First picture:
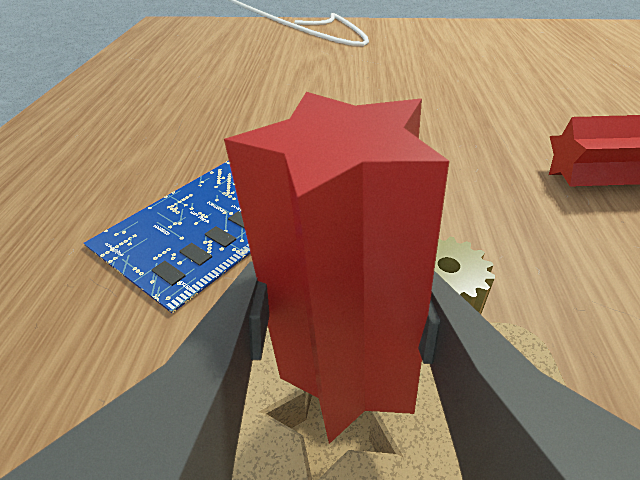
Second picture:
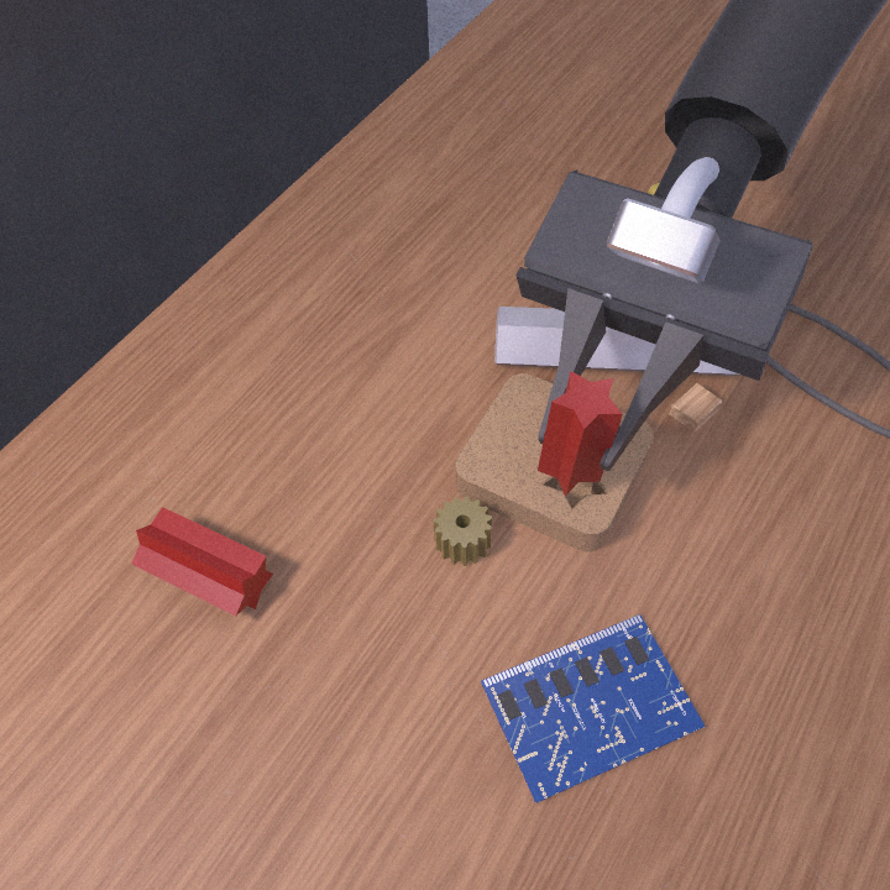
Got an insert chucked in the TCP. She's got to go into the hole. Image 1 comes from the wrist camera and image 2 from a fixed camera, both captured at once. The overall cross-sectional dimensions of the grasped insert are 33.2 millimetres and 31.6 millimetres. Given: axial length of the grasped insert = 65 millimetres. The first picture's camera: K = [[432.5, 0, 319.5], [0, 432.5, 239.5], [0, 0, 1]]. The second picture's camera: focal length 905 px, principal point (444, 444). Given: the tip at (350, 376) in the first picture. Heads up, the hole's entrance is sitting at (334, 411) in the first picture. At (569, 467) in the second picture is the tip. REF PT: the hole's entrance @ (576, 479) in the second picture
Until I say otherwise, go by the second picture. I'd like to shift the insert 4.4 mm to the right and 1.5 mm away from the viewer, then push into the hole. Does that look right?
Not yet. Tilt the insert's tail end 3° to the left and 2° away from the viewer, pivoting on its tip. Then make that move, and push it straight in.
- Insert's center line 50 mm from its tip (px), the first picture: (342, 214)
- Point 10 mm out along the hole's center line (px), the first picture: (335, 391)
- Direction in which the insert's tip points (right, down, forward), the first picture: [0.07, 0.76, 0.64]
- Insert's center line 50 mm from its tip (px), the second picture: (583, 416)
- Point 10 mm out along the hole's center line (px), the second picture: (577, 469)
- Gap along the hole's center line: 12.6 mm
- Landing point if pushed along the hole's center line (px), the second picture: (567, 480)
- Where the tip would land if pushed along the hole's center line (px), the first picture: (348, 401)
